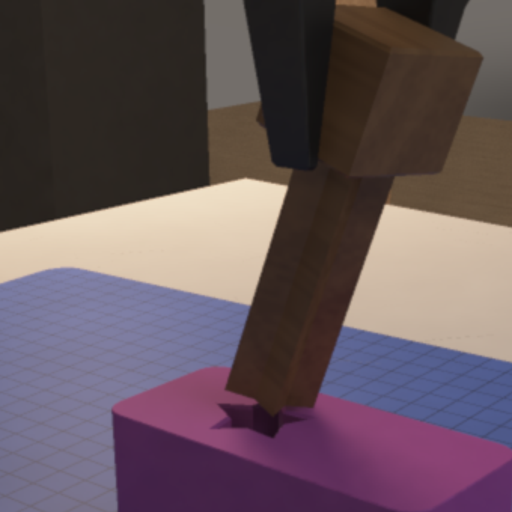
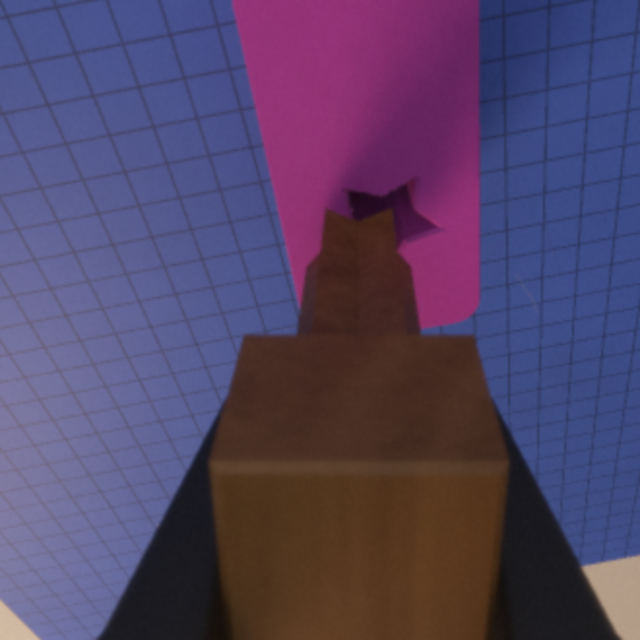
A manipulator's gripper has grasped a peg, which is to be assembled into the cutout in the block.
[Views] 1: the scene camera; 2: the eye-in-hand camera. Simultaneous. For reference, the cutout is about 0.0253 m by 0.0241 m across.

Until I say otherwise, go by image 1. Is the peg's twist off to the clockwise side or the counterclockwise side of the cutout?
clockwise
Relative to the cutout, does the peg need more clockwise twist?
No.
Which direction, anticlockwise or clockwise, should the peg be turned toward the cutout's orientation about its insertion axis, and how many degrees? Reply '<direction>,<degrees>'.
anticlockwise,7
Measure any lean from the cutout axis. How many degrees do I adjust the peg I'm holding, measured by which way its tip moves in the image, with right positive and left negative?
17°
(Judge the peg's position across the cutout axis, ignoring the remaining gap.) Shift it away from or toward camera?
Toward
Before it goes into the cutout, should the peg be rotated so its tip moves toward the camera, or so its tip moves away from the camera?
It should be rotated so its tip moves toward the camera.
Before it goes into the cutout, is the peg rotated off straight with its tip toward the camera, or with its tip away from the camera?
It's rotated with its tip away from the camera.
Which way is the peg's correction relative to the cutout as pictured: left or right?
Left
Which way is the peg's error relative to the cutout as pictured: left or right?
Right
